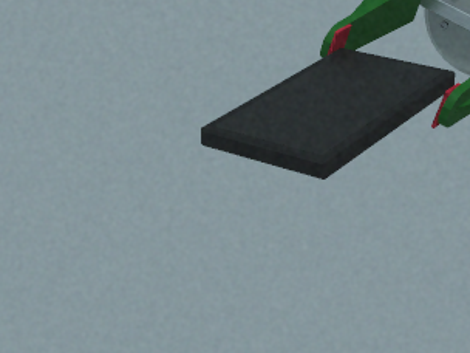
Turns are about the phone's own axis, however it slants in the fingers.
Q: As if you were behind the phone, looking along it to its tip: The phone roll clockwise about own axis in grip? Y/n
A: Yes
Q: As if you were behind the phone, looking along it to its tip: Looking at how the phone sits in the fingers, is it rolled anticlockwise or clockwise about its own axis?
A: Clockwise
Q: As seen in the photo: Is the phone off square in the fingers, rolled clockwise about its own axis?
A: No
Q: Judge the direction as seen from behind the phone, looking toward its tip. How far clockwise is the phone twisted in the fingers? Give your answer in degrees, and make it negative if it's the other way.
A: 17.0
